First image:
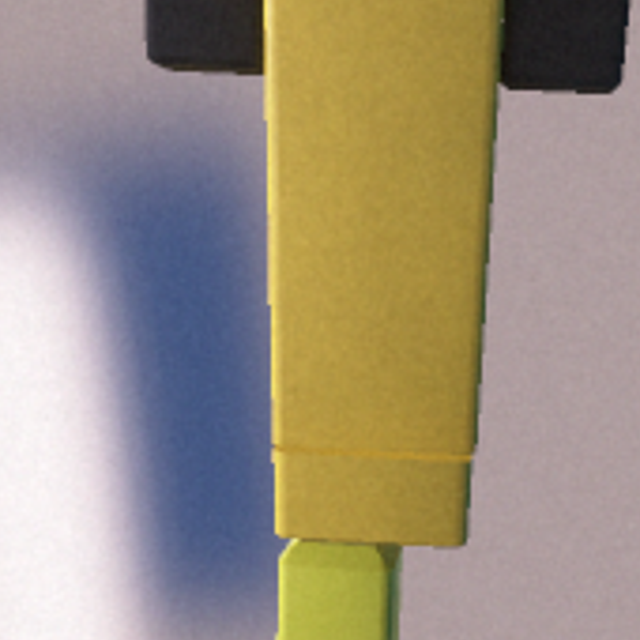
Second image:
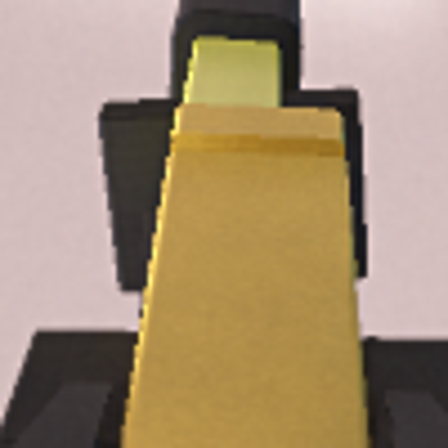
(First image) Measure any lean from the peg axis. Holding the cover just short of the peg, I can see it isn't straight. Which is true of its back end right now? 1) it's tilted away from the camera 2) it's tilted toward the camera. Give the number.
2

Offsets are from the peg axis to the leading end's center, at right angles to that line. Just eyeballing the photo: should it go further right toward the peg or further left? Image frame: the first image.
It should go further left.

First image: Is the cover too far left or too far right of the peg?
right
